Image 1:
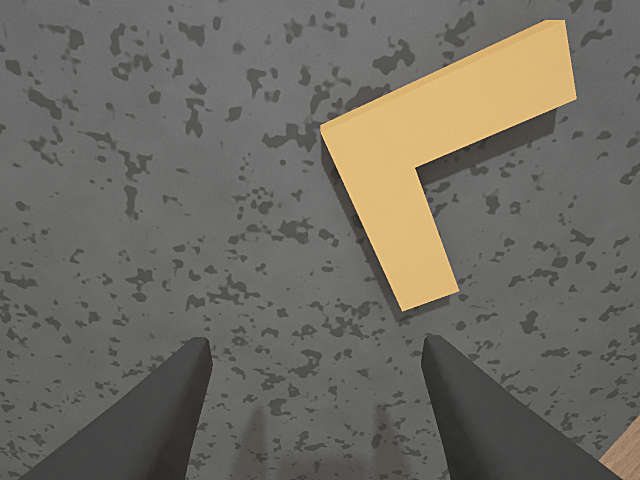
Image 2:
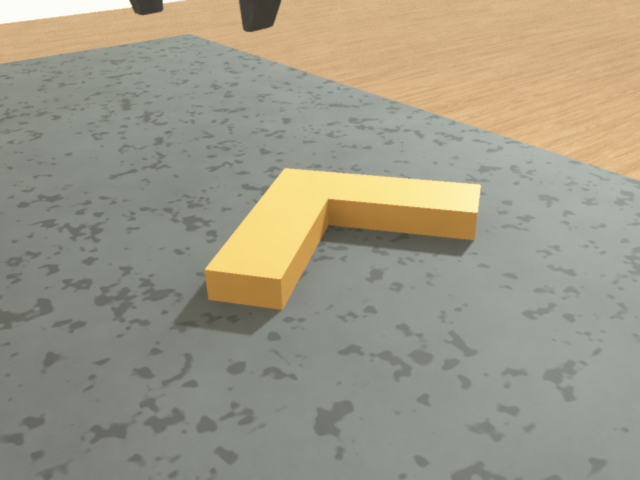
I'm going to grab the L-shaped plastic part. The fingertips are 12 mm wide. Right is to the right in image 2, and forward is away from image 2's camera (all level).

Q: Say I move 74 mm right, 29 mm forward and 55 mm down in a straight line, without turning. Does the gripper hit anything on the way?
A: No.
